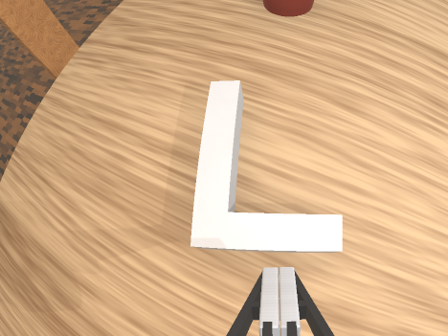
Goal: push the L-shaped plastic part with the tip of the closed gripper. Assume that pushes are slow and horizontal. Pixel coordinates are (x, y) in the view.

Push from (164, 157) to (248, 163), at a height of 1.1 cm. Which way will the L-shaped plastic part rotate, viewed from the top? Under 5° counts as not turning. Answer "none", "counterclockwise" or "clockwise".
clockwise
